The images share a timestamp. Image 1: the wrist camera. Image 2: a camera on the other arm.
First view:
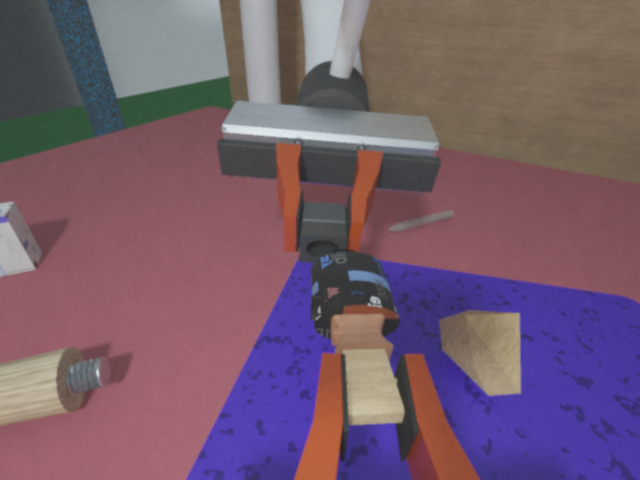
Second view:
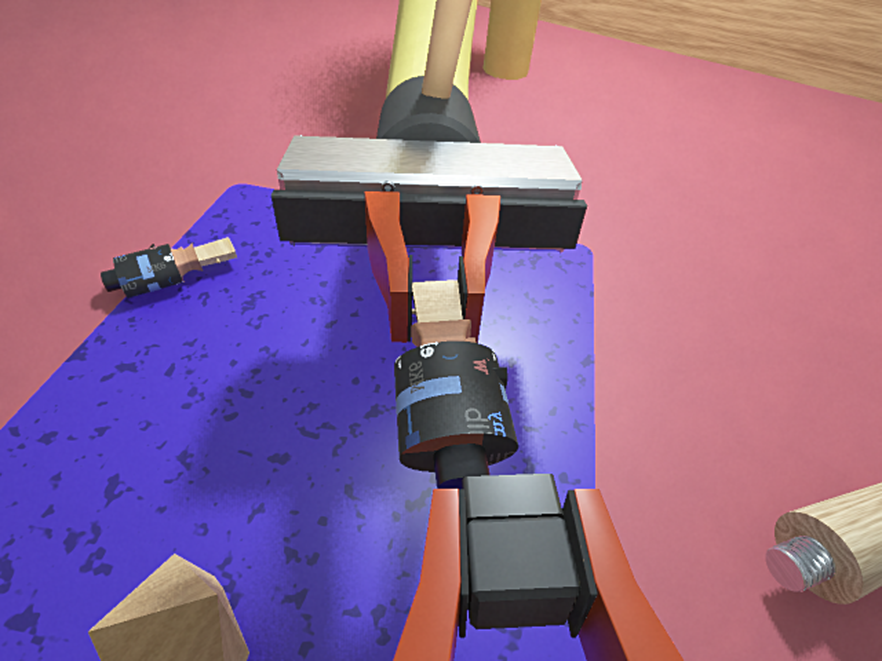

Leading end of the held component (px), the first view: (344, 257)
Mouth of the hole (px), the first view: (322, 250)
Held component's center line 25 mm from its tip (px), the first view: (352, 300)
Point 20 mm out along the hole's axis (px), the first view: (322, 287)
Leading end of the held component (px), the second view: (464, 485)
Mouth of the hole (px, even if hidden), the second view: (505, 495)
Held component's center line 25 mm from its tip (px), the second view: (450, 395)
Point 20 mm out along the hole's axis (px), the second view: (494, 423)
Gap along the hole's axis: 3.1 mm
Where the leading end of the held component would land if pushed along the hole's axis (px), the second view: (465, 498)
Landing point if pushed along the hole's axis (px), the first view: (344, 252)

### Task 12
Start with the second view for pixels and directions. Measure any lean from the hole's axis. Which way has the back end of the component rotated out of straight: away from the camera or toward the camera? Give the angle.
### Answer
Toward the camera, 8°

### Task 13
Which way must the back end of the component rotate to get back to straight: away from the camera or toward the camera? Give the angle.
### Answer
Away from the camera, 8°

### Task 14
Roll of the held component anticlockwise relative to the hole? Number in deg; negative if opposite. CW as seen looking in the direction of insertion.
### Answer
1

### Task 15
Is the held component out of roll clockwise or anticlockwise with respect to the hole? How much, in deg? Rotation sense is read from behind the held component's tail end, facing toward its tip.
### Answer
1° anticlockwise

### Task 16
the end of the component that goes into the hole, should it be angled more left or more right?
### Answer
left

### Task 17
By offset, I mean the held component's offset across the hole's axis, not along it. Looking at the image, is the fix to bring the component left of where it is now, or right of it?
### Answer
The fix is to bring it right.

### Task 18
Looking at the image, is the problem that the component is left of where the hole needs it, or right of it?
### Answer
It's left of it.

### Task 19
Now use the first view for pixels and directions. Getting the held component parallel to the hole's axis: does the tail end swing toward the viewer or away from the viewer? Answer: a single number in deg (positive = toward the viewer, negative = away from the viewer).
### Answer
-7

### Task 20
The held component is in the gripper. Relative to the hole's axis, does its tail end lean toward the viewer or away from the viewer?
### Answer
Toward
